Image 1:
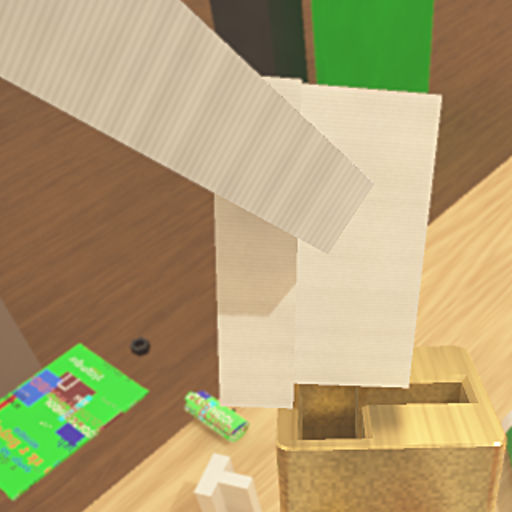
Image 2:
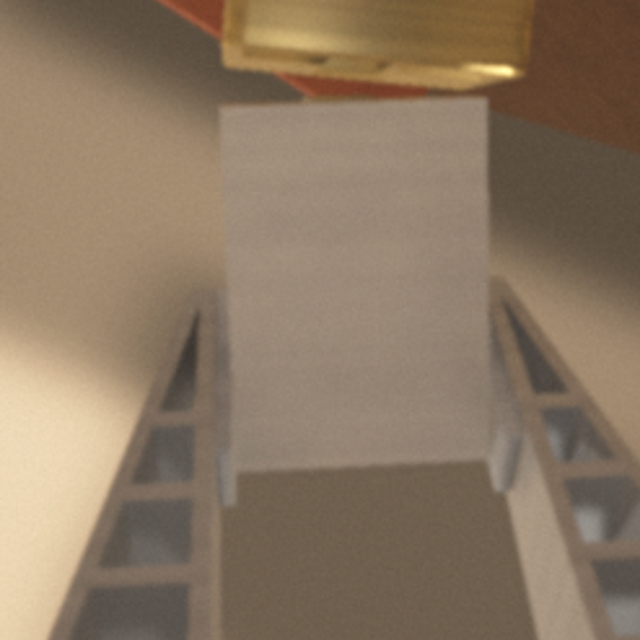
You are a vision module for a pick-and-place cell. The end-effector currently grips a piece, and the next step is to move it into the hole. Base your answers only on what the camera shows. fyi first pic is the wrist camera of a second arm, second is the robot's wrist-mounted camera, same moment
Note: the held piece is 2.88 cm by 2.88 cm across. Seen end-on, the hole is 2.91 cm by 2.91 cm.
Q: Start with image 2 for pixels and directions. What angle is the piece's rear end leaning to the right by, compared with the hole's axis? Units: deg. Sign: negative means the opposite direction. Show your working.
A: Leading end at (342, 98)
30 mm back along its center line: (349, 341)
If it were straight, that would be at (320, 344)
The difference has a component of 29.0 px to the right
At about 8.11 px/mm, that's 29.0 / 8.11 = 3.6 mm
Its rear end leans asin(3.6 / 30) = 7° that way, so its leading end points to the left
Final answer: +7

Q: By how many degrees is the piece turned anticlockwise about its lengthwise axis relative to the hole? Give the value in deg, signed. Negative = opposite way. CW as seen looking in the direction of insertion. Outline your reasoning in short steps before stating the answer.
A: Across its leading end, its midline runs from (222, 103) to (461, 94)
Matched to the hole, that would run from (222, 103) to (460, 94)
So it's rolled about 1° anticlockwise
Final answer: +1

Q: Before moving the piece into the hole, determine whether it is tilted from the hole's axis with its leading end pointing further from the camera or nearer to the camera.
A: Nearer

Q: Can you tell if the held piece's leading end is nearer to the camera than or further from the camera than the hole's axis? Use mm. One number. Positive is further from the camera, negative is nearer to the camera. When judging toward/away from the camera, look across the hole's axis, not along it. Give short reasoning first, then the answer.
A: Image 2: leading end at (342, 98), hole at (359, 70)
Image 1: leading end at (318, 375), hole at (383, 389)
Let g be the gap along the axis, d the offset away from image 2's camera, and s the offset to the right in image 2
s ≈ -1.7 mm
In image 2 it looks 3.5 mm out along the axis: 1.0 g + 0.08 d = 3.5
In image 1 it looks -10.7 mm across the axis (right is positive): 0.98 d - 0.21 s = -10.7
Solving: g = 4.4 mm, d = -11.3 mm
Final answer: -11.3
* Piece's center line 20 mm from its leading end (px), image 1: (324, 248)
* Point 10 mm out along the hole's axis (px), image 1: (385, 335)
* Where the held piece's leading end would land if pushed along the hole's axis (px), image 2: (346, 62)
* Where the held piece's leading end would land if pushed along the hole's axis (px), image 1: (318, 399)

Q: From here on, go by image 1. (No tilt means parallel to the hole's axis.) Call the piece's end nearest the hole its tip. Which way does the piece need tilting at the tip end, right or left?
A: Right

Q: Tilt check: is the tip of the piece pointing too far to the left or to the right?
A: left
